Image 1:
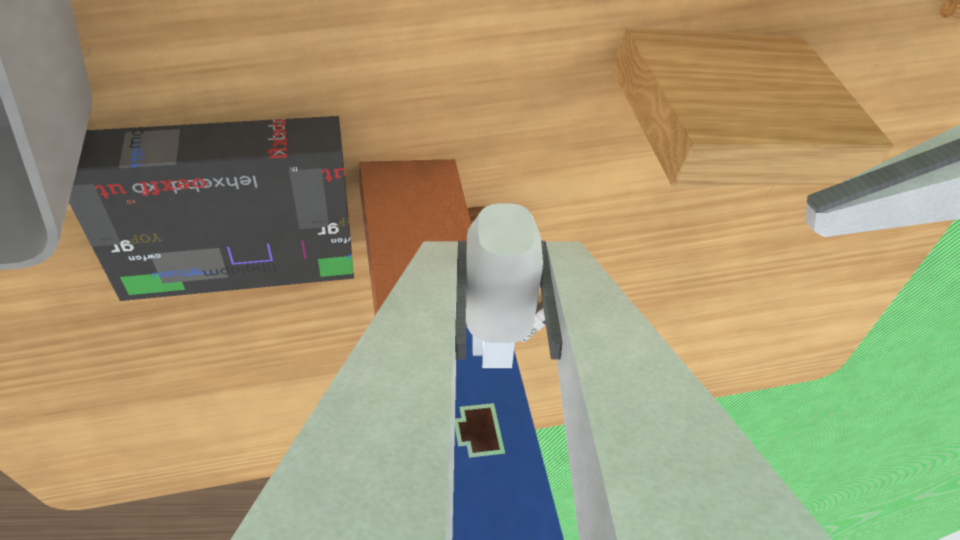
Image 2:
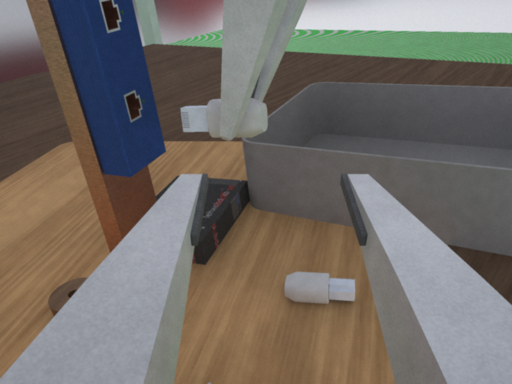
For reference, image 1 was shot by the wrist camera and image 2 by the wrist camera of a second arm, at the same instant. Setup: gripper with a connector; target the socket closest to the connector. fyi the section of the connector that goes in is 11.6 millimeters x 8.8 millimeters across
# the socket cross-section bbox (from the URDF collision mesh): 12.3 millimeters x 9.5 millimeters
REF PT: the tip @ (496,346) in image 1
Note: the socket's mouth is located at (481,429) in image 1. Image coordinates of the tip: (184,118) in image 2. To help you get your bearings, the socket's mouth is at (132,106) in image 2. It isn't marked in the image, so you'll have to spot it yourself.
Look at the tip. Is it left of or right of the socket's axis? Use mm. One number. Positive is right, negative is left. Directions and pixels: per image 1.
-2
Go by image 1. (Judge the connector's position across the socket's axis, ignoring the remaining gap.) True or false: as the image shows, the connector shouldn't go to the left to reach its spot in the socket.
True
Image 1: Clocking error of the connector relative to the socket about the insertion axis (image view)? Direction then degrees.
CW 10.1 deg
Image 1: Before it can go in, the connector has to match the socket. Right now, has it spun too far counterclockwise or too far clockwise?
clockwise
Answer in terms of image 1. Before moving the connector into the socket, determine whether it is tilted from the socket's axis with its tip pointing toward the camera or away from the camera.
away
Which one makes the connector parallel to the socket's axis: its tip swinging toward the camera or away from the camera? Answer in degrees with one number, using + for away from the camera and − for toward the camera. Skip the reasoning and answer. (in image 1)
-3.5
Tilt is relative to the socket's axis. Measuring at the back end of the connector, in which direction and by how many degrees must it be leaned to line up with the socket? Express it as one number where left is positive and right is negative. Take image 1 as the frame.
-5.7°
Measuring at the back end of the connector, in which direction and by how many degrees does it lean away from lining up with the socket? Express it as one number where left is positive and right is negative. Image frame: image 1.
+5.7°
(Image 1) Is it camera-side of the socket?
No.
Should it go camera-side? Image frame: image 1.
Yes.
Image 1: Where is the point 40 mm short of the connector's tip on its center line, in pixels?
(505,232)
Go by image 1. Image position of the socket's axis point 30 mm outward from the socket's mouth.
(500,367)
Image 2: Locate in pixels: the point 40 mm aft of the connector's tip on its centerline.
(262,117)
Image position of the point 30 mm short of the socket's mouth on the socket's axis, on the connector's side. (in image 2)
(182,107)
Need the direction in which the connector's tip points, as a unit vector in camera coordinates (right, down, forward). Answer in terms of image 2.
[-0.95, -0.04, 0.30]
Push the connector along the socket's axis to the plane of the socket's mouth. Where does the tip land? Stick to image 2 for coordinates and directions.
(135,116)
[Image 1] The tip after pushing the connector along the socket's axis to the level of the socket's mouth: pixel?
(478,410)
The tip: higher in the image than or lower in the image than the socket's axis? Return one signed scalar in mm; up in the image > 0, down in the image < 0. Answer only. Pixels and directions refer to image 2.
-5
